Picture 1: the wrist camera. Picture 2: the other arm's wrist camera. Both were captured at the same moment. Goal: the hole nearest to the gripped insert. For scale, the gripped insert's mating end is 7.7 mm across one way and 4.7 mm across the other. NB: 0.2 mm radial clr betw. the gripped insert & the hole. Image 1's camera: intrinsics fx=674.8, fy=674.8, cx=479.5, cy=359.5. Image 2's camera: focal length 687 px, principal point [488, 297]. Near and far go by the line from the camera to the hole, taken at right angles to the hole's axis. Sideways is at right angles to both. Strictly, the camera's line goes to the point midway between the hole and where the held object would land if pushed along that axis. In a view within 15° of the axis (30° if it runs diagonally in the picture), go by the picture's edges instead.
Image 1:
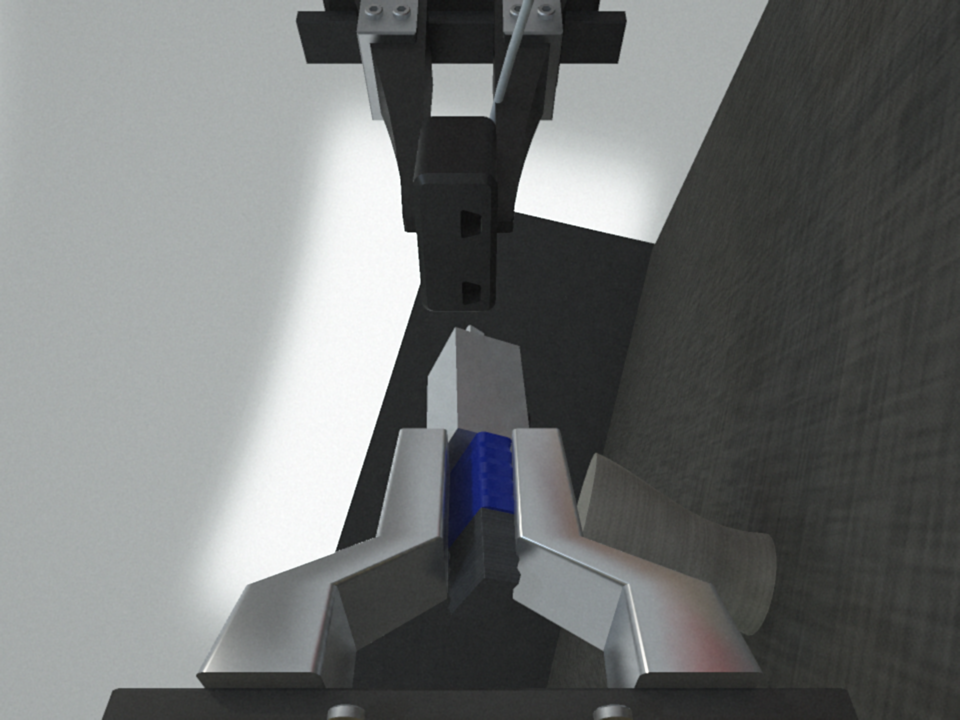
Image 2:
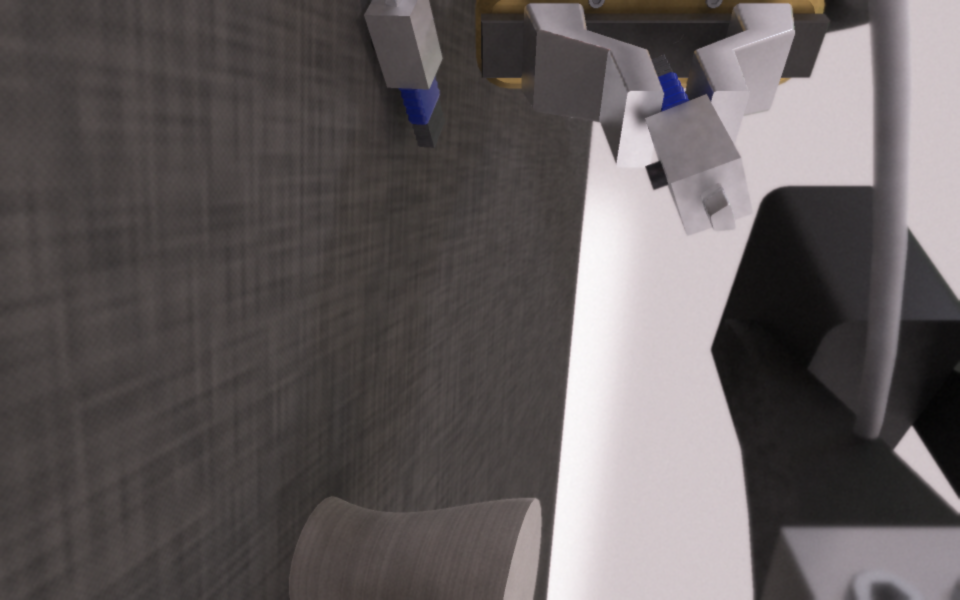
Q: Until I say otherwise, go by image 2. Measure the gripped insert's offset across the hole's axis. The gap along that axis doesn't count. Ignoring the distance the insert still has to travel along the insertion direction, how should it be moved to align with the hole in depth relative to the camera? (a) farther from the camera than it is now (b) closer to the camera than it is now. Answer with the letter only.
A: a

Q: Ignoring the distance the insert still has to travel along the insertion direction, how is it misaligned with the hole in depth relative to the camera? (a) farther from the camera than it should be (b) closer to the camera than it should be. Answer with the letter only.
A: b

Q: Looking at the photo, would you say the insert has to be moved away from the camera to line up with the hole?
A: Yes

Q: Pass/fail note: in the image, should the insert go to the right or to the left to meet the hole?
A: To the left

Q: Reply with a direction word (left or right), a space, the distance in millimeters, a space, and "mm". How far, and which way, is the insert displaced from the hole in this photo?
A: right 3.0 mm

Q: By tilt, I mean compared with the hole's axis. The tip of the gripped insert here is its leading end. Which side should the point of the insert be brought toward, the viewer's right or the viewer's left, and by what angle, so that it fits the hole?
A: The viewer's left, 2°

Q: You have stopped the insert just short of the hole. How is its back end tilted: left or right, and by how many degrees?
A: Left, 2°

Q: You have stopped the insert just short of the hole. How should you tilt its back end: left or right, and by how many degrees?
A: Right, 2°
